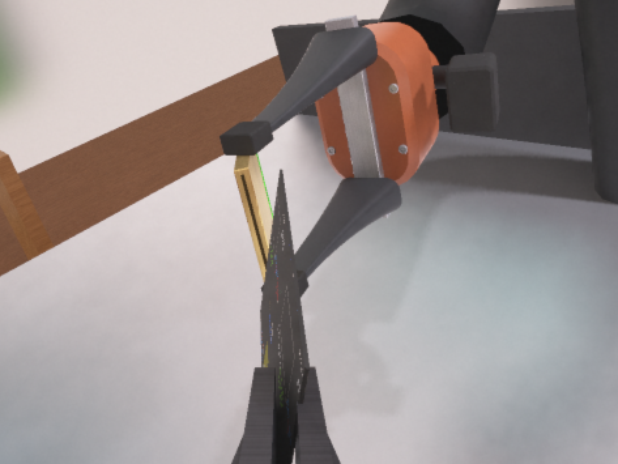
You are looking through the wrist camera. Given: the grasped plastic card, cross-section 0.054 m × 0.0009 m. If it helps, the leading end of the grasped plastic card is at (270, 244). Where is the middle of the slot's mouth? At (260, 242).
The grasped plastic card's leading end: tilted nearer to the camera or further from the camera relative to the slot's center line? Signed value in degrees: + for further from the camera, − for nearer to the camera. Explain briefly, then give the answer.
Leading end at (270, 244)
50 mm back along its center line: (277, 348)
If it were straight, that would be at (270, 344)
The difference has a component of 4.3 px further from the camera
At about 3.33 px/mm, that's 4.3 / 3.33 = 1.3 mm
Its rear end leans asin(1.3 / 50) = 1° that way, so its leading end points nearer to the camera
=> -1
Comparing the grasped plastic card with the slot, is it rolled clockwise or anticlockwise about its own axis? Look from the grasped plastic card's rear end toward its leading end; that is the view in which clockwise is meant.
Clockwise
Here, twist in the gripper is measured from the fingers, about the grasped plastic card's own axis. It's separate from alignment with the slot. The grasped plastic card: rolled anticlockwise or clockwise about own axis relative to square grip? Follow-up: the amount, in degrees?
8 degrees clockwise
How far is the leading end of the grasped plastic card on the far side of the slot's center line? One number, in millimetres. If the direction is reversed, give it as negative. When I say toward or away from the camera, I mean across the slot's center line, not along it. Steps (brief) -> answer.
Leading end at (270, 244), slot at (260, 242)
Gap along the axis ≈ 15.5 mm
Pushed straight in, it lands at (270, 222)
Its miss has a component of 20.3 px nearer to the camera
Scale that way ≈ 2.48 px/mm
Offset = 20.3 / 2.48 = 8.2 mm
=> -8.2
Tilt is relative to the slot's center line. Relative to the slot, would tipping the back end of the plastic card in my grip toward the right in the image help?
No
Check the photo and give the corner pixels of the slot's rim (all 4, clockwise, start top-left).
(241, 177), (244, 177), (277, 302), (274, 302)
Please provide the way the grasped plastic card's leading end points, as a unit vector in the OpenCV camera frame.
[-0.05, -0.36, 0.93]
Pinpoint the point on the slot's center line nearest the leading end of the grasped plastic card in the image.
(259, 265)
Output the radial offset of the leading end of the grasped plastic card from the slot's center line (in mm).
8.9
